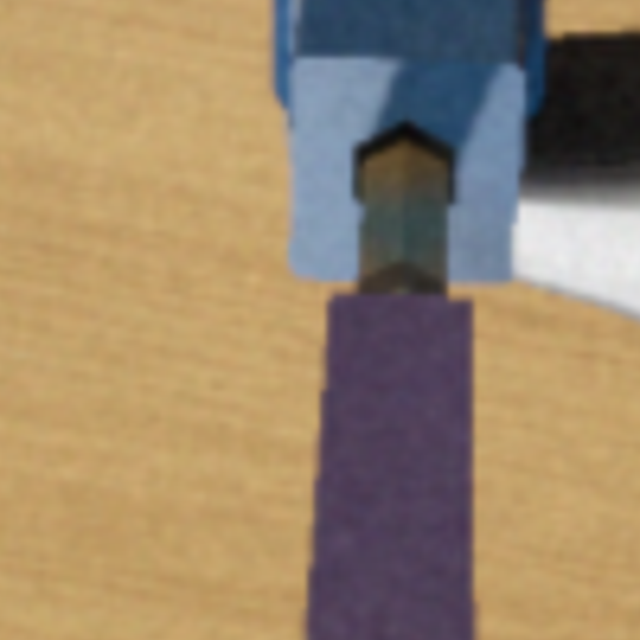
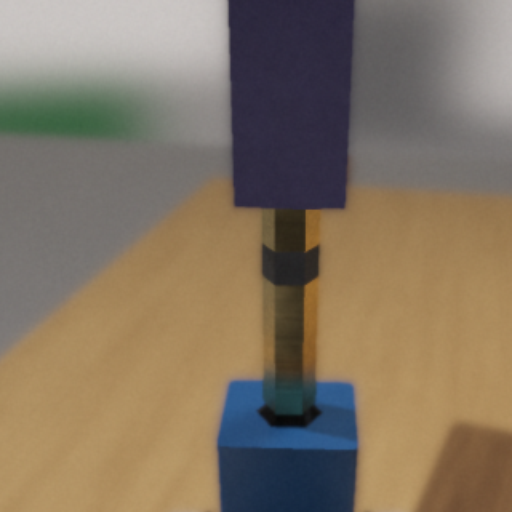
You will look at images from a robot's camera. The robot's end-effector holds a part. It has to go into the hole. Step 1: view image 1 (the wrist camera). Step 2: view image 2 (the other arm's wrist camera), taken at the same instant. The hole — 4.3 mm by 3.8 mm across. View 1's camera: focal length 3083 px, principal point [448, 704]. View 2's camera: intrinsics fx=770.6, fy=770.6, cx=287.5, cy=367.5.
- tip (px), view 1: [405, 183]
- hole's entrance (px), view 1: [404, 174]
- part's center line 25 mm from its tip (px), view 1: [392, 542]
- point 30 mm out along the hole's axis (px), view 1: [390, 618]
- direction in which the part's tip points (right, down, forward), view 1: [0.00, -0.59, 0.80]
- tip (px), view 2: [289, 402]
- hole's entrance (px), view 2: [289, 411]
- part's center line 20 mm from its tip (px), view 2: [291, 105]
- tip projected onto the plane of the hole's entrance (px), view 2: [289, 411]
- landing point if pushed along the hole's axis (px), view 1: [405, 174]
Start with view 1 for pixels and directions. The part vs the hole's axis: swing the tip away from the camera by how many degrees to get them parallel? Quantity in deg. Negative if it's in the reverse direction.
0
